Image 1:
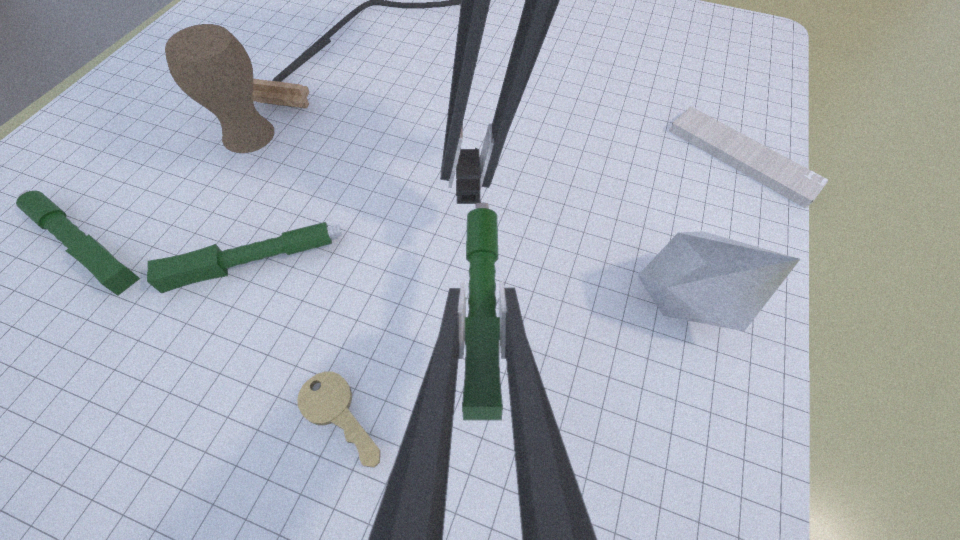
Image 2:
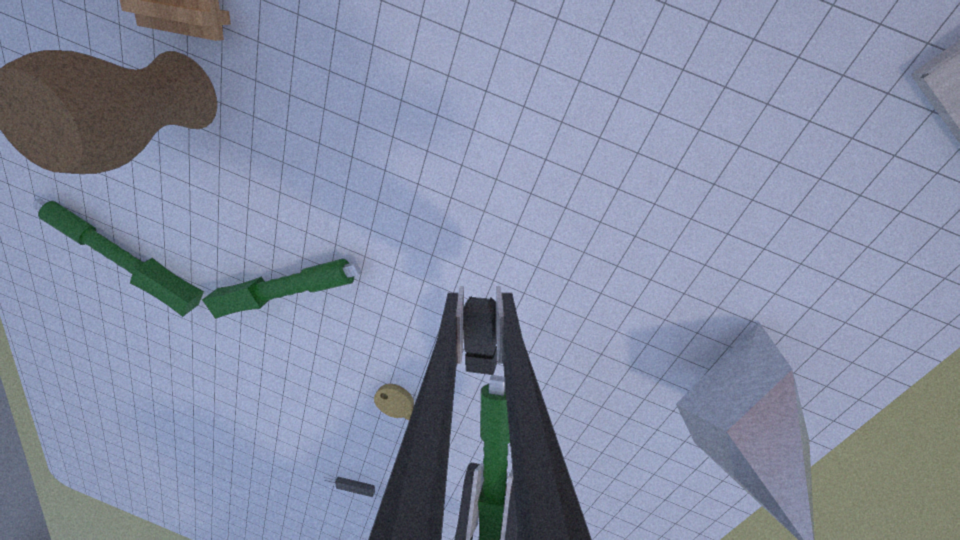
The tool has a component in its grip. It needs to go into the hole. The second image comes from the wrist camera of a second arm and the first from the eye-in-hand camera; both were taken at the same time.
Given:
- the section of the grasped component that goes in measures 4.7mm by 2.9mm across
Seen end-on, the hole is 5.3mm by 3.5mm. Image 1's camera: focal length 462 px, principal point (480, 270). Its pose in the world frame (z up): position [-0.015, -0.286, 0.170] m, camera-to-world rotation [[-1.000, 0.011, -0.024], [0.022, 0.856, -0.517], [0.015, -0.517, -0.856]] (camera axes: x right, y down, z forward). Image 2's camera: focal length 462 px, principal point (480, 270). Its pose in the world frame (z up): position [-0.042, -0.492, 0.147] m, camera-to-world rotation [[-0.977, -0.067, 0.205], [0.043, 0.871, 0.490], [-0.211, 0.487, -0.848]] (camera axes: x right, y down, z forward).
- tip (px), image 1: (482, 205)
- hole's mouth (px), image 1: (468, 198)
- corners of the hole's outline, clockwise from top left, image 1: (461, 195), (475, 194), (475, 201), (461, 201)
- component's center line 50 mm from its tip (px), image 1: (482, 326)
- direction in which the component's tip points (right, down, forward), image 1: [0.00, -0.80, 0.61]
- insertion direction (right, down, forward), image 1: [-0.02, -0.83, 0.56]
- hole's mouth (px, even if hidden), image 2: (481, 367)
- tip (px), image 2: (497, 378)
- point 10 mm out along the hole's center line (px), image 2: (482, 392)
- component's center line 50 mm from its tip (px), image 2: (494, 493)
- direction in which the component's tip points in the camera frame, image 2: [0.00, -0.92, -0.40]
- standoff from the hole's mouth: 3.7 mm
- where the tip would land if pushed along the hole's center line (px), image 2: (497, 368)
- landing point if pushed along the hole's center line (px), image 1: (481, 198)

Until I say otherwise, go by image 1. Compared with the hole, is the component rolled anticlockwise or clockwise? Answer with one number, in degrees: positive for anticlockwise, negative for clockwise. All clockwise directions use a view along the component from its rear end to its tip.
0.1

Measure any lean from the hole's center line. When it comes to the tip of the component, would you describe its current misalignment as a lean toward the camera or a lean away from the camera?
Away

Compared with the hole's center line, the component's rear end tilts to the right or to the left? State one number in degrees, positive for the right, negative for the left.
-1.4

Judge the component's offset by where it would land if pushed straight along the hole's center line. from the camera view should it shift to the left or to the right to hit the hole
to the left

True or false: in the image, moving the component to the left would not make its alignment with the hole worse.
True

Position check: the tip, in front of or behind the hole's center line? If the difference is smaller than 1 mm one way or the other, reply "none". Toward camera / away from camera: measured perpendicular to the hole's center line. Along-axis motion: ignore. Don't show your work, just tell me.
none
